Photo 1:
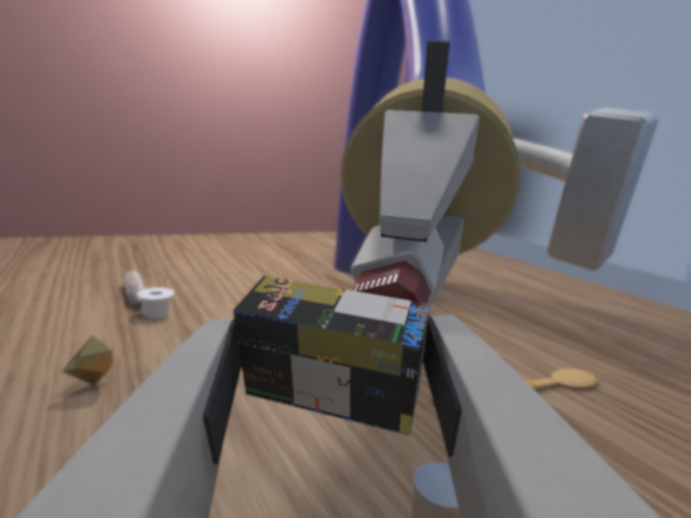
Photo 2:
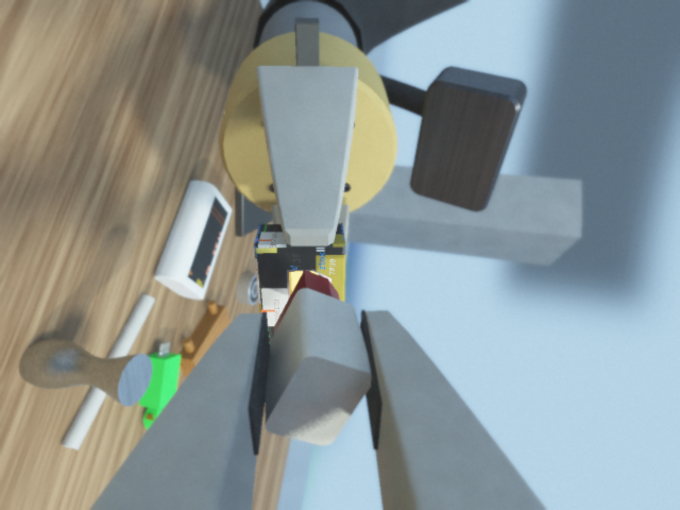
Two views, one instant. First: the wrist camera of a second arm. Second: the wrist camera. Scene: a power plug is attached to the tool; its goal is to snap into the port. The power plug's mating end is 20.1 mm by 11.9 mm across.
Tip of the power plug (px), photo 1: (382, 304)
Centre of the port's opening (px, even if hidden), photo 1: (351, 324)
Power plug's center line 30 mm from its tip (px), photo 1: (403, 249)
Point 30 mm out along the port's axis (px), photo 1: (378, 267)
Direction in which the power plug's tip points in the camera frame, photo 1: [-0.29, 0.52, -0.80]
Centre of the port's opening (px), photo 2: (309, 299)
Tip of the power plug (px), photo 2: (308, 305)
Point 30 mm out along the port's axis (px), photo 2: (309, 366)
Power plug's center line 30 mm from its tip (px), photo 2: (316, 381)
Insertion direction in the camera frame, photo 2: [-0.06, -0.45, 0.89]
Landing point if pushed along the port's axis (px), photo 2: (308, 284)
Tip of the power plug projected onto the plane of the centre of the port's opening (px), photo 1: (372, 330)
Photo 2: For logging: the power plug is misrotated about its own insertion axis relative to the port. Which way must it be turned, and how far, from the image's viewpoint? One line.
counterclockwise 26 degrees
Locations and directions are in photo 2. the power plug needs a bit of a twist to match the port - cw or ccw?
ccw
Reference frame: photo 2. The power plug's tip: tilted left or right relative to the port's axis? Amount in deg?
Left, 4 degrees
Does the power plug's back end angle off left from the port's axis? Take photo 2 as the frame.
No
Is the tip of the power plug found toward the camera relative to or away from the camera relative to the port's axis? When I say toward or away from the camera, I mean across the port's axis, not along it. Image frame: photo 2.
Toward
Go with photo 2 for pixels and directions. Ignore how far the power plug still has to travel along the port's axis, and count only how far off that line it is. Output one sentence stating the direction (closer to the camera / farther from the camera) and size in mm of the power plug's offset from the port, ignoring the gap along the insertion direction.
The power plug is 5.7 mm closer to the camera.
